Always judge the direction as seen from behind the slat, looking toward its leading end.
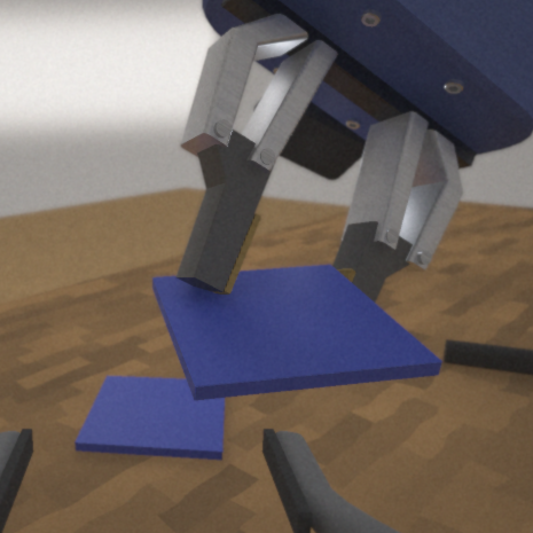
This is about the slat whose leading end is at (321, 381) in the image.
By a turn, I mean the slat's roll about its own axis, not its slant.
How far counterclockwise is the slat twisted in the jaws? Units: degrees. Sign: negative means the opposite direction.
-32
